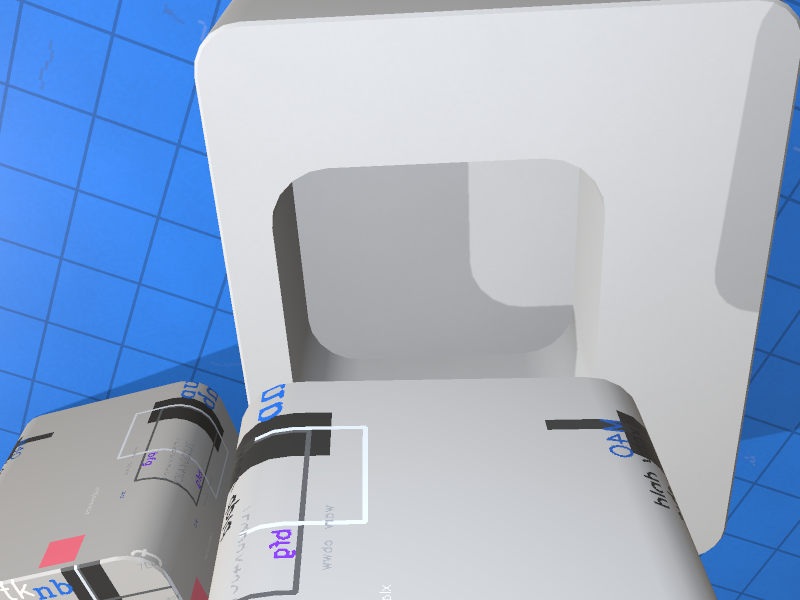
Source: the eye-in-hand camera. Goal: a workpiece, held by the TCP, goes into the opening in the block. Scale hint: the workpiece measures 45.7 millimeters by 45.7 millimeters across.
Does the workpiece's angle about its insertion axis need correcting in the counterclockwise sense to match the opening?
Yes.
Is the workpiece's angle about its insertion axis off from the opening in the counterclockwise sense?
No.
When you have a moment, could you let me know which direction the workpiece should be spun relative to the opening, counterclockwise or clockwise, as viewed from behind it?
Counterclockwise
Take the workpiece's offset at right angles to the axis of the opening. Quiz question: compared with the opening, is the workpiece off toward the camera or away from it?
Away from it
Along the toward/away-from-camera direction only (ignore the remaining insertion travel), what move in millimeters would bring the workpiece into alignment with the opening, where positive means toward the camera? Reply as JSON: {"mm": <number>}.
{"mm": 3.9}
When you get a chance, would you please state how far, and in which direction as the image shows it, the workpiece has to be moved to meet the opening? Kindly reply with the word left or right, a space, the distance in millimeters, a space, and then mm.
right 1.7 mm
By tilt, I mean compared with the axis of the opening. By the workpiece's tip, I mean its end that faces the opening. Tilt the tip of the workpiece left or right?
Right
